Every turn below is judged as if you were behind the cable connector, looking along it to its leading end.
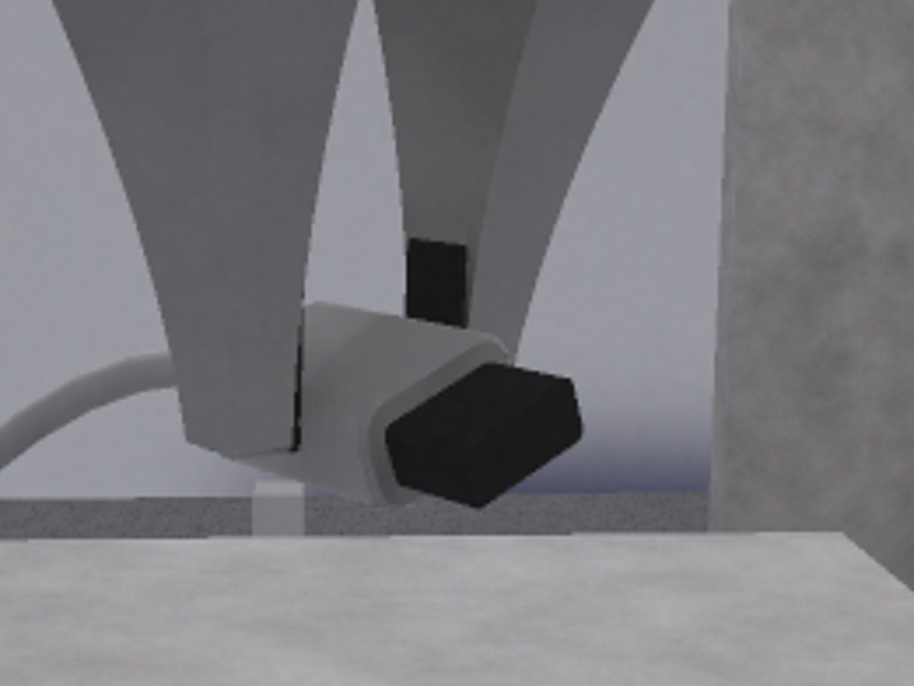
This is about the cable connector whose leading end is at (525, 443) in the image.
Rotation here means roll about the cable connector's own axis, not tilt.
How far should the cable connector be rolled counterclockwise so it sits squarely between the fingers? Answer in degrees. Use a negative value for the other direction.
21
